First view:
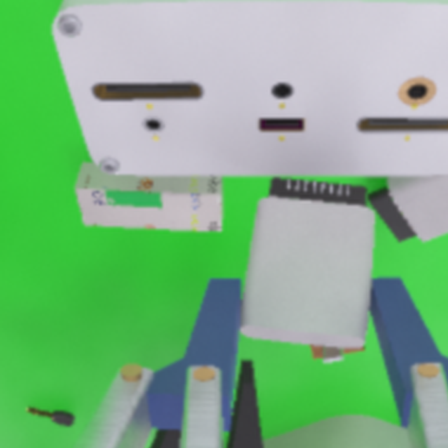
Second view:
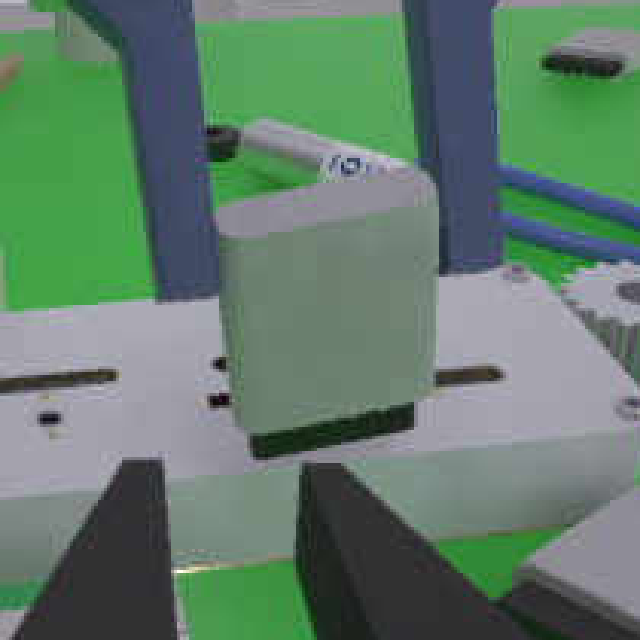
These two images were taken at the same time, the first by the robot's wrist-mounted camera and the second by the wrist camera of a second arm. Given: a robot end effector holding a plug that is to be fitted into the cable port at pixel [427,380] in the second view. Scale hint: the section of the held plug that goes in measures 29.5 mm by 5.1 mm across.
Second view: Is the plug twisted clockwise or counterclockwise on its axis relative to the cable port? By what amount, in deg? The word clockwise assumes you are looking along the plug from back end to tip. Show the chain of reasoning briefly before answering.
Across its tip, its midline runs from (250, 453) to (414, 420)
Matched to the cable port, that would run from (250, 453) to (414, 420)
So it's rolled about 0°
Final answer: 0 degrees
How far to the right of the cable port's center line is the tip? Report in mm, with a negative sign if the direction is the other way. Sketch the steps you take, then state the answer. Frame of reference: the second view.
Tip at (332, 436), cable port at (427, 380)
Gap along the axis ≈ 4.7 mm
Pushed straight in, it lands at (330, 458)
Its miss has a component of 87.3 px left
Scale that way ≈ 5.5 px/mm
Offset = 87.3 / 5.5 = 15.9 mm
Final answer: -15.9
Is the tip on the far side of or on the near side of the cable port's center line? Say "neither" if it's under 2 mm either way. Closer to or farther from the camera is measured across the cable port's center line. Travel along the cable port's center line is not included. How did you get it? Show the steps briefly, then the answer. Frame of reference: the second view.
The second view: tip at (332, 436), cable port at (427, 380)
The first view: tip at (318, 185), cable port at (410, 124)
Let g be the gap along the axis, d the offset away from the second view's camera, and s the offset to the right in the second view
s ≈ -15.9 mm
In the second view it looks -11.8 mm out along the axis: 0.85 g + 0.53 d + 0.02 s = -11.8
In the first view it looks 12.4 mm out along the axis: 0.74 g - 0.53 d + 0.42 s = 12.4
Solving: g = 4.8 mm, d = -29.3 mm
Final answer: Near side
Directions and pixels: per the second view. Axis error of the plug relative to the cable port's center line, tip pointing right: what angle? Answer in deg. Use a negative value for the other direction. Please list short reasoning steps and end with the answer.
Tip at (332, 436)
30 mm back along its center line: (327, 299)
If it were straight, that would be at (344, 285)
The difference has a component of 14.4 px left
At about 6.27 px/mm, that's 14.4 / 6.27 = 2.3 mm
Its back end leans asin(2.3 / 30) = 4° that way, so its tip points right
Final answer: 4
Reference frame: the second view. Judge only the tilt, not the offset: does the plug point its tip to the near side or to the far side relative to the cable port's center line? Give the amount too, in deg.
9 degrees to the far side
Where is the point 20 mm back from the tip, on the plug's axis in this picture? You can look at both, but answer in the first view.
(312, 244)
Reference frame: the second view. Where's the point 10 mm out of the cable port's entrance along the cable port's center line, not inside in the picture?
(432, 335)
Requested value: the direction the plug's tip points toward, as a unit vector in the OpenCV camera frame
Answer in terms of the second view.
[0.13, 0.74, 0.66]
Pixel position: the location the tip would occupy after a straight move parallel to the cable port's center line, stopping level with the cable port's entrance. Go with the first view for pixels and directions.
(318, 173)
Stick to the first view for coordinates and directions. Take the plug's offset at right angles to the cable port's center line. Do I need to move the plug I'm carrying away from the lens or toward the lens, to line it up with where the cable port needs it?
I need to move it toward the lens.
